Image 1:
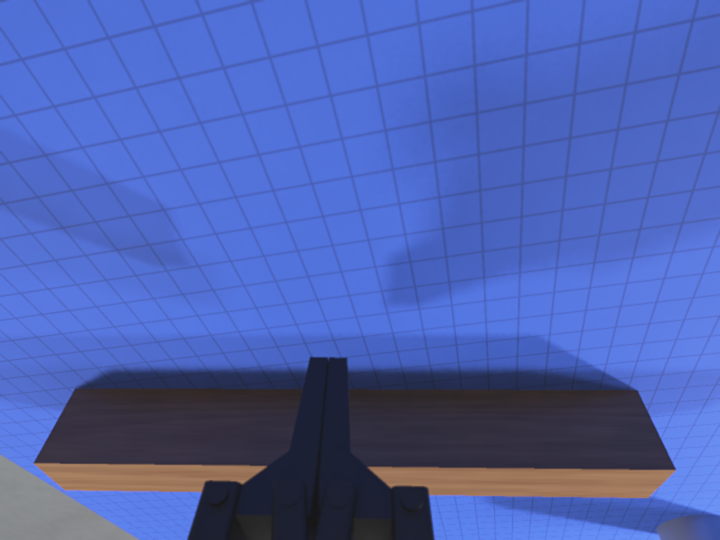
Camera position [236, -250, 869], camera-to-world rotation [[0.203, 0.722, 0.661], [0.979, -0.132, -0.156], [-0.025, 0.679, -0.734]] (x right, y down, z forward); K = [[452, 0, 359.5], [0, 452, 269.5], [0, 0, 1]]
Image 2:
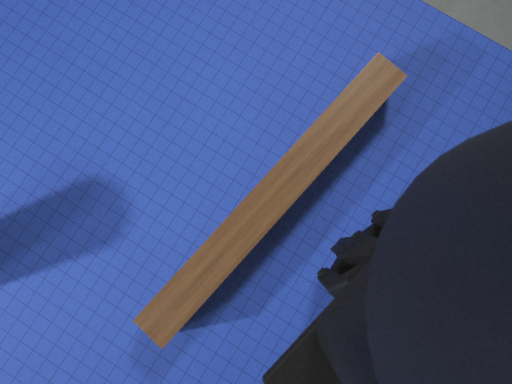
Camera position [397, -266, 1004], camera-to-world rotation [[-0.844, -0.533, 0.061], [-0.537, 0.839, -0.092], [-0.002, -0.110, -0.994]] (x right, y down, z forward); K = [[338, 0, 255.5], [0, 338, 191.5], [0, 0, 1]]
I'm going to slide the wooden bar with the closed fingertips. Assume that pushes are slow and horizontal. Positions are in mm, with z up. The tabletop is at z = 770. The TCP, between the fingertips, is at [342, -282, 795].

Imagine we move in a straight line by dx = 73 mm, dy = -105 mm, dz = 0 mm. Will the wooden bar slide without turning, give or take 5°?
No.
